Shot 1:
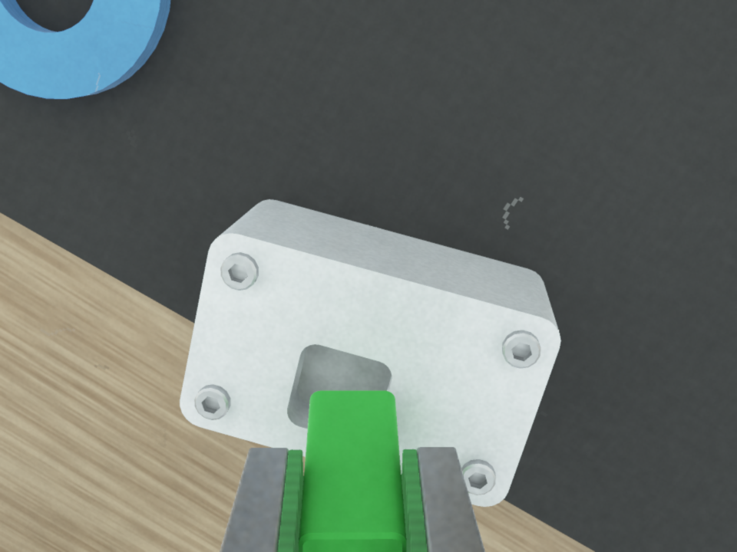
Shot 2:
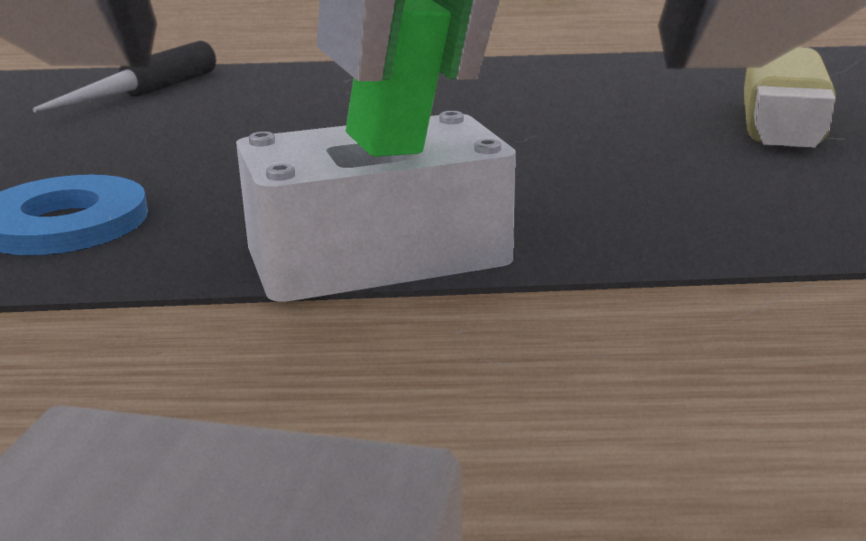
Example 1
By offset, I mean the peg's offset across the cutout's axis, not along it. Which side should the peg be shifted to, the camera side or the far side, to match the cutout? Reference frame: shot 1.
The camera side, 2.5 mm.

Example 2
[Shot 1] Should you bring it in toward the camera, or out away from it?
In toward the camera

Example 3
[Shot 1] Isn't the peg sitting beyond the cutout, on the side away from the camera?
Yes

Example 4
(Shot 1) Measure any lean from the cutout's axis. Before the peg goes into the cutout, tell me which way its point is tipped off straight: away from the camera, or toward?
Toward

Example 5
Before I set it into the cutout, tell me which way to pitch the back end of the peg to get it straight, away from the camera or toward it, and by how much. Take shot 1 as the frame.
Toward the camera by 8°

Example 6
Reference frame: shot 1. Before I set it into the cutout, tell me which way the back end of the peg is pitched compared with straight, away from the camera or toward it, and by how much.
Away from the camera by 8°

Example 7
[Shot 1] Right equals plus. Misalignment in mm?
3.4 mm

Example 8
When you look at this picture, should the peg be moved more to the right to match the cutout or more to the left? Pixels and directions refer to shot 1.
left

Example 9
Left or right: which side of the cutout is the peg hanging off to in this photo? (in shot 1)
right

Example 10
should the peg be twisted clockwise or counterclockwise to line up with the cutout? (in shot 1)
clockwise

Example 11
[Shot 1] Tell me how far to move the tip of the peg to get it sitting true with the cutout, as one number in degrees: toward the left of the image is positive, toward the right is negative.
-10°
